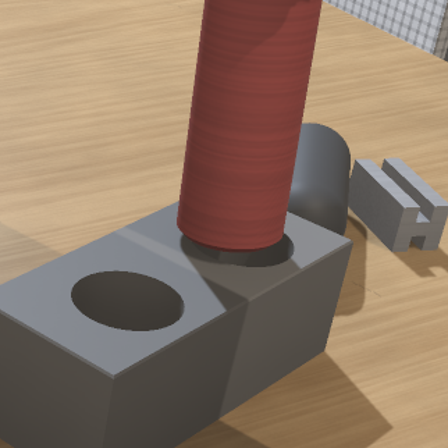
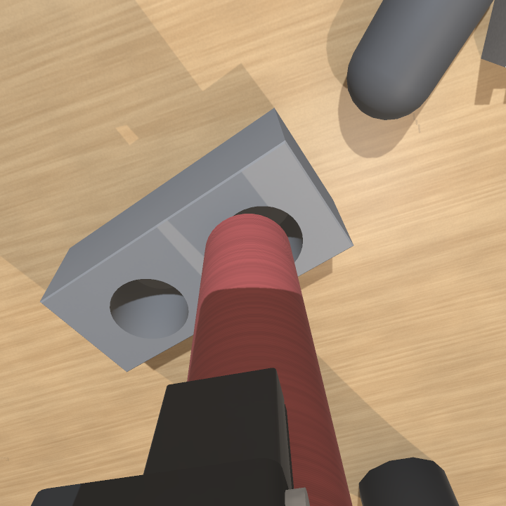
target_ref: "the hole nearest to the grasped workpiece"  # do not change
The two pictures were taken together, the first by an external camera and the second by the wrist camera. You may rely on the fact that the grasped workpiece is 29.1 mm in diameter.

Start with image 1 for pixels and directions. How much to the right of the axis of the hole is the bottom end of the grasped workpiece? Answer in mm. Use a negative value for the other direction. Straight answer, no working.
-3.8
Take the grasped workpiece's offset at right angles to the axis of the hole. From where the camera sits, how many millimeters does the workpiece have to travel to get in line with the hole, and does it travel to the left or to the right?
3.8 mm, to the right
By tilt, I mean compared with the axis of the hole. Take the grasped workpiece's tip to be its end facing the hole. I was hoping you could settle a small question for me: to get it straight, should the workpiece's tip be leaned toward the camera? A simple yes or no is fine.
No
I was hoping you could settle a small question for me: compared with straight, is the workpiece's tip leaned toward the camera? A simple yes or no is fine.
Yes
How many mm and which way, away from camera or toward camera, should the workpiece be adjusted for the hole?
2.8 mm away from the camera.
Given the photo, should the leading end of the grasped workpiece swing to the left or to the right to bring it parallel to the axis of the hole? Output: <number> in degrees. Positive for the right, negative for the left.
-3
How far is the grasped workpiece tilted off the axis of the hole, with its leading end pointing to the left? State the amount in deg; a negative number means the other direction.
-3
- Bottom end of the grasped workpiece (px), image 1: (228, 233)
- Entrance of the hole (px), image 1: (241, 240)
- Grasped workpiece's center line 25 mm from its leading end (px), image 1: (240, 148)
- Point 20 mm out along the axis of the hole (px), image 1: (255, 176)
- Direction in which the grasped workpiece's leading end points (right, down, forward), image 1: [-0.02, 0.88, 0.48]
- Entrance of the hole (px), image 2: (260, 243)
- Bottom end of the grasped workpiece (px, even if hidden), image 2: (247, 250)
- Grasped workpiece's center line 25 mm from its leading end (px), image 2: (249, 289)
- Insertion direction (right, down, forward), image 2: [-0.05, -0.54, 0.84]
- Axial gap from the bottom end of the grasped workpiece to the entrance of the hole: 2.9 mm
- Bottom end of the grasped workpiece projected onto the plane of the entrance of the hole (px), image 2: (247, 246)
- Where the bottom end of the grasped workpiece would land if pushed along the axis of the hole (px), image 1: (226, 242)
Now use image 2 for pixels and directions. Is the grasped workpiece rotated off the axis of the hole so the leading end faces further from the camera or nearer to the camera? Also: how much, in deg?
5 deg further
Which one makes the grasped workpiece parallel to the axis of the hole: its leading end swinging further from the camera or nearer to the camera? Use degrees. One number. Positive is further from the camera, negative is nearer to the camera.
-5
